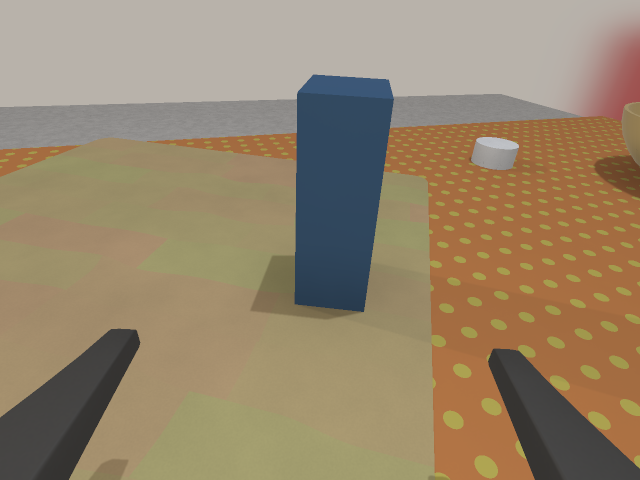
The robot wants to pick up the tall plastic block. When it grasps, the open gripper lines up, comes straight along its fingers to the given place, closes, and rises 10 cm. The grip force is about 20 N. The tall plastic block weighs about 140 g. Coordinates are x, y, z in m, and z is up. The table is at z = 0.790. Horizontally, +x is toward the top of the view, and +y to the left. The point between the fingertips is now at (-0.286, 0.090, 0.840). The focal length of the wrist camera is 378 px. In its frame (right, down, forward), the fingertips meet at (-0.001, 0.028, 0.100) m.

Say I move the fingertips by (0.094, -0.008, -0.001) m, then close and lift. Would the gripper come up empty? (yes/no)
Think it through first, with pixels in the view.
Open fingertips: (236, 193) and (431, 203)
Their height above the table: 0.049 m
Way in: clear.
The fingers overlap it by 0.024 m from their tips.
Width at the pads: 0.035 m
Once gripped, the pads press on it head-on.
Weight: about 140 g
Center of mass: (339, 197)
The pads can hold that.
Answer: no
